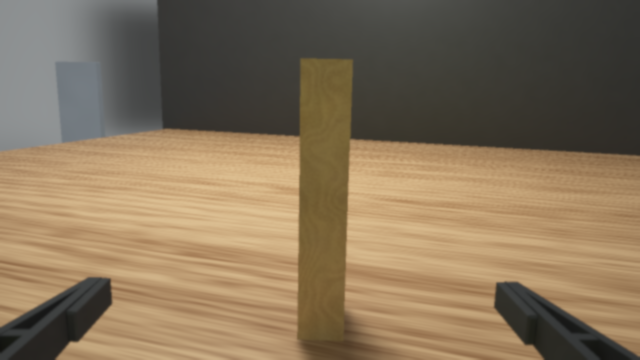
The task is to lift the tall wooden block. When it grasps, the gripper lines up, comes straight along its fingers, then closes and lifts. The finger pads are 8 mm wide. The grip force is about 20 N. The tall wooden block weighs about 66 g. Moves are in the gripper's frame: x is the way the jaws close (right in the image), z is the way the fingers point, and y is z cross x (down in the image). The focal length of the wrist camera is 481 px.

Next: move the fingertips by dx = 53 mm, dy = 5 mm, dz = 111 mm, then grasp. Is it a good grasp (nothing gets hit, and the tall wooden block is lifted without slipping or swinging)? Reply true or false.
false

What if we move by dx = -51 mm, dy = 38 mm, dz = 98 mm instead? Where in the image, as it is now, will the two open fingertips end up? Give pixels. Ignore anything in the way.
[92, 276] and [305, 278]

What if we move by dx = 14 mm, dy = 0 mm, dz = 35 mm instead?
[197, 246] and [496, 249]
